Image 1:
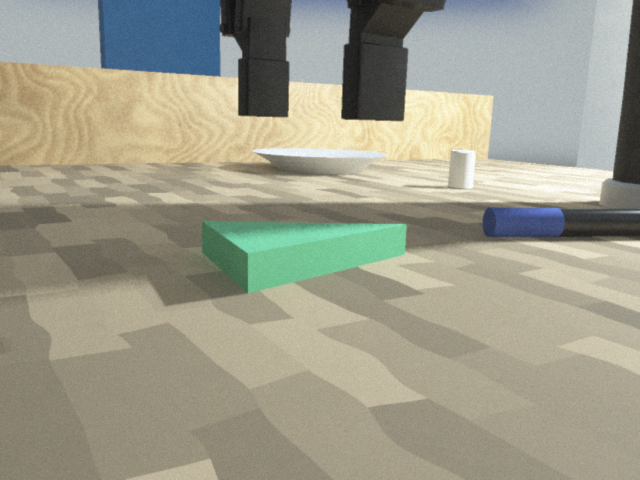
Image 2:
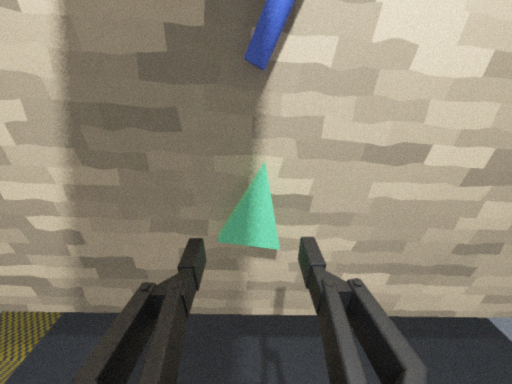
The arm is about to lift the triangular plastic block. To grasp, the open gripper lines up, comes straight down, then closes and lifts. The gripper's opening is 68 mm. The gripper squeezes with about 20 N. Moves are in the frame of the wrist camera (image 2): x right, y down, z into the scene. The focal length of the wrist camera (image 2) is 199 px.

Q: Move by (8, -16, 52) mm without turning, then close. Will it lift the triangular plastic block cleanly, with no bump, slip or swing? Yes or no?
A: No

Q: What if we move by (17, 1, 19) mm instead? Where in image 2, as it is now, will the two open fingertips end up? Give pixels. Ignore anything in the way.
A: (231, 243) and (314, 242)

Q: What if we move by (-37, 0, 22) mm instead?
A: (167, 241) and (249, 240)

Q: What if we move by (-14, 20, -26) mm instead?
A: (170, 296) and (284, 294)

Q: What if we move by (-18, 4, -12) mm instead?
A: (173, 260) and (276, 258)

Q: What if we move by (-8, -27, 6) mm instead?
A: (196, 211) and (286, 210)

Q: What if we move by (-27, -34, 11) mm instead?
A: (174, 201) and (261, 200)

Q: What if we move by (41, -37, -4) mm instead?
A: (261, 198) and (357, 197)

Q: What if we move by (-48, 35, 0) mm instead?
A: (139, 298) and (233, 296)
